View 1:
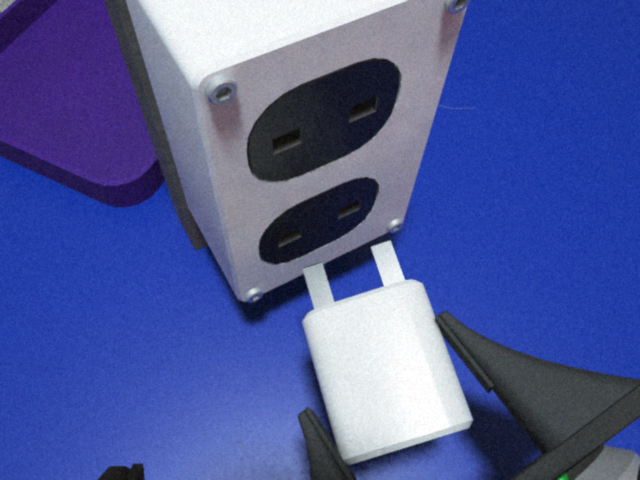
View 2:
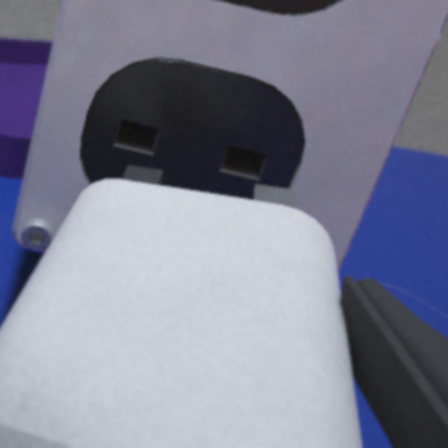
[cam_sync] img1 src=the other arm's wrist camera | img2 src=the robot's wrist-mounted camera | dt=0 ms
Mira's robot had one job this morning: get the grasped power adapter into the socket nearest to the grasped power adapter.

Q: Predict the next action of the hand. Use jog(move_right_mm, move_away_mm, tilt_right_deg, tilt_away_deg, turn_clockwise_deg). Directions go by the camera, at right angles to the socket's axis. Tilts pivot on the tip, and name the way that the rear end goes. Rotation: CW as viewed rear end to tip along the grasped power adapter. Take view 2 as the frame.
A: jog(-1.2, -0.7, 15, 1, 13)

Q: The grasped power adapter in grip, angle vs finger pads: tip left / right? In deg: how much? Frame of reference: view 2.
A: right, 18°

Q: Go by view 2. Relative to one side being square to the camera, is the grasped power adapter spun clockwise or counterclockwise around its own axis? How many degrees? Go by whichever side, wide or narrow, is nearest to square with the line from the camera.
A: counterclockwise, 7°
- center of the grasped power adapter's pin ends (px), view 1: (346, 255)
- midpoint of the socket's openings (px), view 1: (320, 223)
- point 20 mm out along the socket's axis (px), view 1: (352, 272)
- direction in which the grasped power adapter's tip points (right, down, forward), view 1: [-0.28, -0.89, 0.36]
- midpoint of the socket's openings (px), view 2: (190, 149)
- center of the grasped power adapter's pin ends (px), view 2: (207, 185)
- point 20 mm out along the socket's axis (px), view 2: (204, 201)
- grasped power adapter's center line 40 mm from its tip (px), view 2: (166, 374)
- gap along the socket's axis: 14 mm
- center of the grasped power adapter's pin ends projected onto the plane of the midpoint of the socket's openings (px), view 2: (197, 151)
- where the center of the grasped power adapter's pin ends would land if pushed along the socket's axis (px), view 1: (324, 221)

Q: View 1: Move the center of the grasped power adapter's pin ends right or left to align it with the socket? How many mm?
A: left, 1 mm

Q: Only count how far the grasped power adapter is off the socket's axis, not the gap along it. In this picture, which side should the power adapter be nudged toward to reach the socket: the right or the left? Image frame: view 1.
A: It should be nudged toward the left.
